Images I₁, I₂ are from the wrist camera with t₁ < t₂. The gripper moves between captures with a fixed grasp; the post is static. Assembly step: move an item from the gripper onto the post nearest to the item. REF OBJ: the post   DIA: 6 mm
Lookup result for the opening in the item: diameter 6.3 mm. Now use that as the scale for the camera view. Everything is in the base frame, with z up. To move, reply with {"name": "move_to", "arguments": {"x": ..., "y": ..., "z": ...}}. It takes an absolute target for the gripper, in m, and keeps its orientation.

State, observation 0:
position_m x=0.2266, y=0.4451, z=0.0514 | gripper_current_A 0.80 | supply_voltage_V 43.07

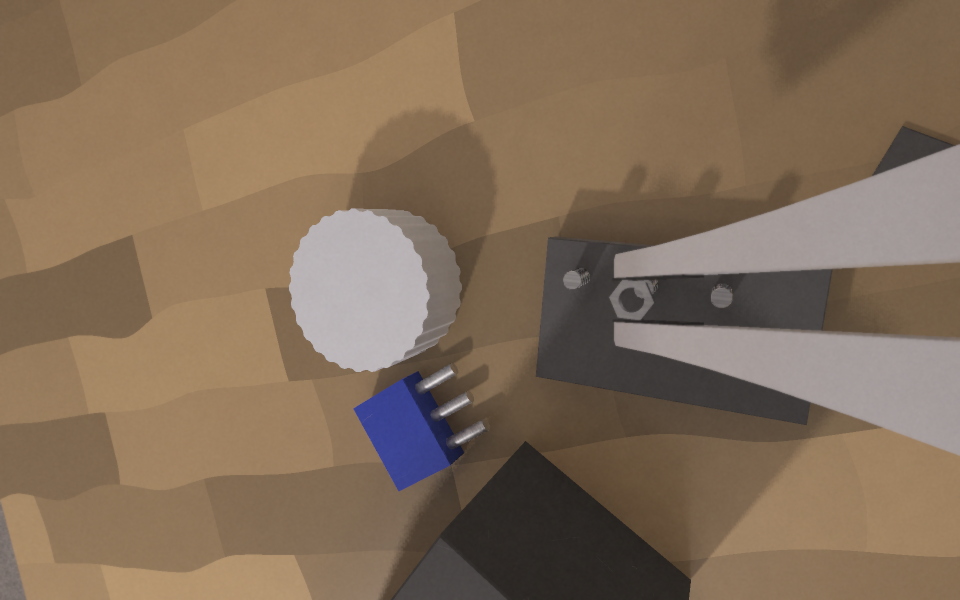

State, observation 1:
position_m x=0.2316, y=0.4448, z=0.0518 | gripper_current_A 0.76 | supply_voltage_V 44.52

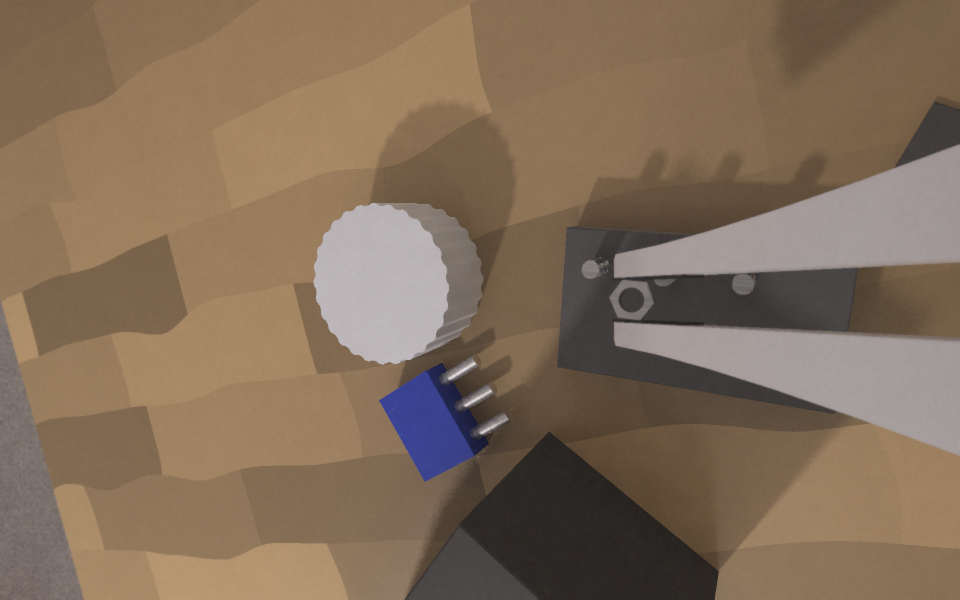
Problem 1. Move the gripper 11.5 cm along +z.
{"name": "move_to", "arguments": {"x": 0.2316, "y": 0.4448, "z": 0.1668}}

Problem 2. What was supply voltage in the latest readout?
44.52 V
